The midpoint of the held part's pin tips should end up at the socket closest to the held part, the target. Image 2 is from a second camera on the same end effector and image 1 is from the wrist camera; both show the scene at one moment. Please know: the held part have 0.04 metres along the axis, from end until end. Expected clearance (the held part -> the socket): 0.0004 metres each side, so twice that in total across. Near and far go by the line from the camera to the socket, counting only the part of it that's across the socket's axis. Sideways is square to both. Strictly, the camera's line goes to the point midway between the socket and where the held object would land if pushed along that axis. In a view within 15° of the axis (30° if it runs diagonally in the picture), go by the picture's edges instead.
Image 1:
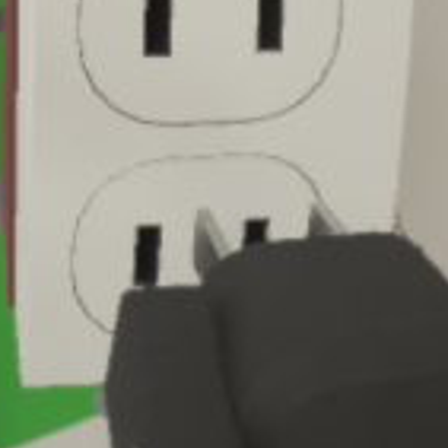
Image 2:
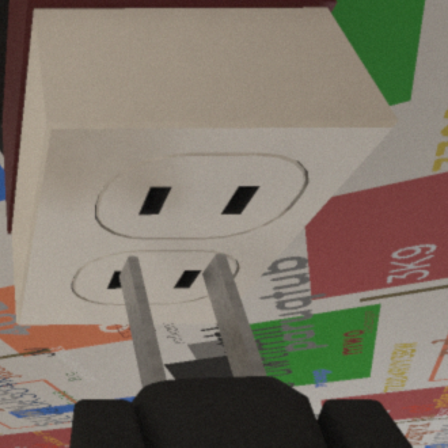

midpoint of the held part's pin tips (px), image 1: [257, 230]
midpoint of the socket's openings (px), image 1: [201, 252]
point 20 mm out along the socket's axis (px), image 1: [246, 337]
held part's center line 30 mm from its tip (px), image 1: [347, 375]
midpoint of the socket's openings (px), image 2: [197, 200]
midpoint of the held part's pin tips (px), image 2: [170, 263]
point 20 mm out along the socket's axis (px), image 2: [237, 337]
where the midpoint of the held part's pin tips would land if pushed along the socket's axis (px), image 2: [159, 220]
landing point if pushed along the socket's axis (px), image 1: [240, 205]
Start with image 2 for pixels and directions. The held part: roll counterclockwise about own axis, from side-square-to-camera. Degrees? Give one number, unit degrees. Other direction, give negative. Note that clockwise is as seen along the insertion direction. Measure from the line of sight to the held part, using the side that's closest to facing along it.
-21
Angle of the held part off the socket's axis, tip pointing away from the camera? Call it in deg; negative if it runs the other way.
-1
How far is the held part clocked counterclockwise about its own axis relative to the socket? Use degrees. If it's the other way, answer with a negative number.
0
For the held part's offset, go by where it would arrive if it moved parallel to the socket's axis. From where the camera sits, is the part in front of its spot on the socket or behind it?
behind
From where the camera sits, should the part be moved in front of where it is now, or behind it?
in front
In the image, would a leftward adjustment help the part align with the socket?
No
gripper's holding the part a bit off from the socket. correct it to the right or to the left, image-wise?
to the right
